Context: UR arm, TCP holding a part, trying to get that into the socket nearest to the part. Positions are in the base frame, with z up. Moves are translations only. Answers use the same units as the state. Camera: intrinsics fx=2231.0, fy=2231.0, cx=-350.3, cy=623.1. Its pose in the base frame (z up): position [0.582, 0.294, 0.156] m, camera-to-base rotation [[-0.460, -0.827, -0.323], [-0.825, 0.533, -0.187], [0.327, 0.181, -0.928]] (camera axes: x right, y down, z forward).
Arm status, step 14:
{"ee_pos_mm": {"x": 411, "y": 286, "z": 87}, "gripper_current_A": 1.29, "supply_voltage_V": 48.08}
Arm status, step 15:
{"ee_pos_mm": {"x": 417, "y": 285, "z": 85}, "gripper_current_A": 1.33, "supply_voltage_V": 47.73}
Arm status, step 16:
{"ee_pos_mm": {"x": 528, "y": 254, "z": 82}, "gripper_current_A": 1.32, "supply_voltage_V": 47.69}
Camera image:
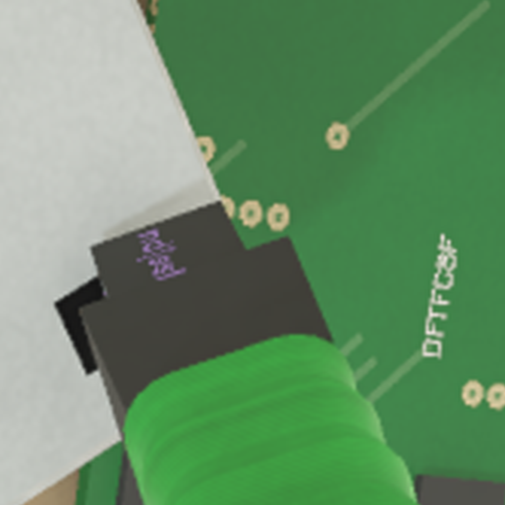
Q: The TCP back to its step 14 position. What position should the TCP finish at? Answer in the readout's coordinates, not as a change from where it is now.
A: {"x": 411, "y": 286, "z": 87}
